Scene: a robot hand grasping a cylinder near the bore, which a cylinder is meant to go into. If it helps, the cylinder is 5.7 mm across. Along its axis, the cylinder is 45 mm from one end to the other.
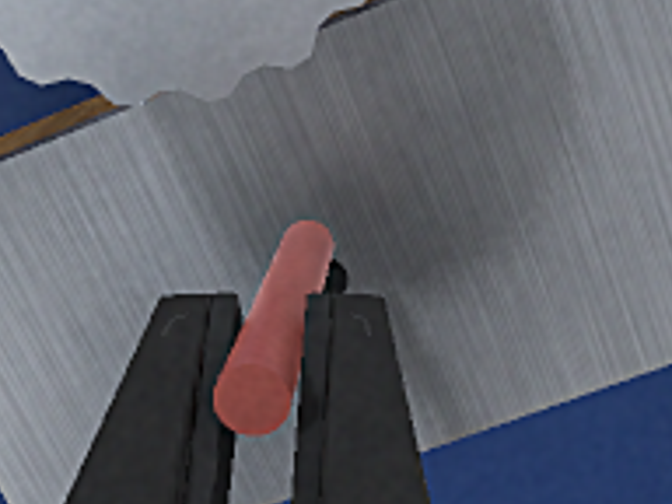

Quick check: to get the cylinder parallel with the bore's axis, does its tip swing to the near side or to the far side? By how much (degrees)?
far side, 0.1 degrees
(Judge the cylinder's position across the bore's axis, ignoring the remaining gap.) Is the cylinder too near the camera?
Yes
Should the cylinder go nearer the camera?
No
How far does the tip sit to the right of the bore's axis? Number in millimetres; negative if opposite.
-3
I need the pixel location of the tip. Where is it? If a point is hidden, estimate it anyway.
(308, 245)
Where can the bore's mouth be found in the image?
(324, 280)
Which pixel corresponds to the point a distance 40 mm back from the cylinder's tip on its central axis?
(260, 377)
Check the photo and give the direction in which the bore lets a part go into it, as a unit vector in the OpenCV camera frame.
[0.01, -0.35, 0.94]
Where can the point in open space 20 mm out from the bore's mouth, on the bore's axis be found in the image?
(309, 330)
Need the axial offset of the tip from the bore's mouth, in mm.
18 mm
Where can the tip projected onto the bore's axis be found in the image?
(311, 323)
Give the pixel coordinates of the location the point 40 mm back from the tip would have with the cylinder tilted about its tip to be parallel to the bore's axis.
(257, 376)
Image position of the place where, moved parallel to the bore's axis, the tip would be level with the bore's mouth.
(321, 209)
